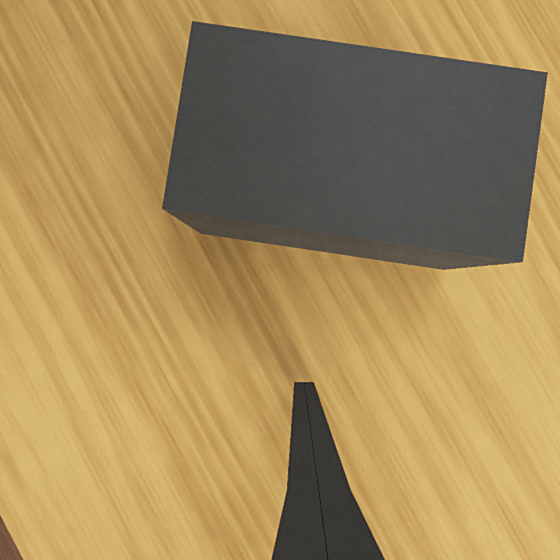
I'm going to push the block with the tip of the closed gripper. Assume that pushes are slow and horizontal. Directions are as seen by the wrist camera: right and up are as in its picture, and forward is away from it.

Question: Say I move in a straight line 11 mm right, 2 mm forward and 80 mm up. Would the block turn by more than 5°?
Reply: No.

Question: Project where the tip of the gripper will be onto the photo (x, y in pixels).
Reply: (327, 213)

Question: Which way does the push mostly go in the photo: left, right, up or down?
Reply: up
